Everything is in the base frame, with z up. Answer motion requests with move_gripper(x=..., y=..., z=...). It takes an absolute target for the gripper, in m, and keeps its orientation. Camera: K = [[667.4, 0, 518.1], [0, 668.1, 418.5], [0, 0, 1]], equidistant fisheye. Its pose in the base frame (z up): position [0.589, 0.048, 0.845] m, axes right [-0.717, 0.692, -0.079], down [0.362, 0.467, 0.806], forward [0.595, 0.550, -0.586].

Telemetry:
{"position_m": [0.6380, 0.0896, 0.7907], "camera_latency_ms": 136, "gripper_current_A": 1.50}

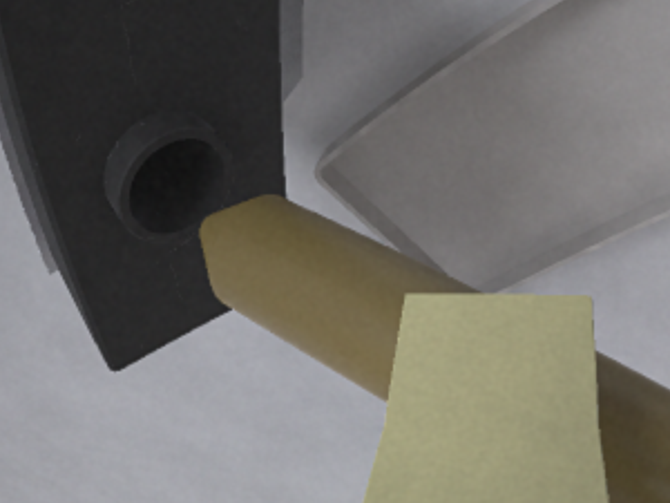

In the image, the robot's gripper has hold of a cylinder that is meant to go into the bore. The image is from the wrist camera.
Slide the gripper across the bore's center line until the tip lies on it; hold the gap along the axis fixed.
move_gripper(x=0.6380, y=0.0896, z=0.7907)
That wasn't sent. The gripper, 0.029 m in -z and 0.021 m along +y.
move_gripper(x=0.6380, y=0.1106, z=0.7617)
